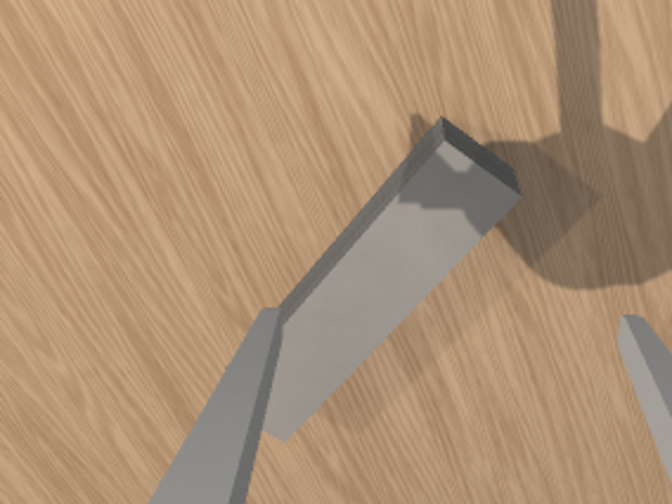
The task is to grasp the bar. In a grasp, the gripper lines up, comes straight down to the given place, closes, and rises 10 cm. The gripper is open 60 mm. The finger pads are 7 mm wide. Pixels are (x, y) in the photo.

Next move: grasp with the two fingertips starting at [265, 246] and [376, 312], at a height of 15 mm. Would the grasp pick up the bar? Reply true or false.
false
